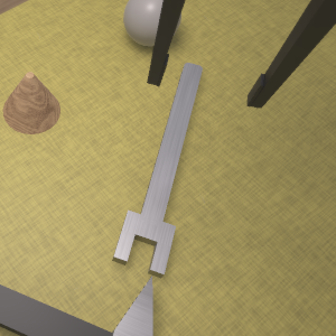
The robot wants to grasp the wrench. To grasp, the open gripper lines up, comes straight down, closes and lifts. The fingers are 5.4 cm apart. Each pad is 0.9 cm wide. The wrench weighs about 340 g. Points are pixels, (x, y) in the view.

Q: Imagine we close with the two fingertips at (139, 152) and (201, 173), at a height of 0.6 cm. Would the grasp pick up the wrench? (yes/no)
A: yes
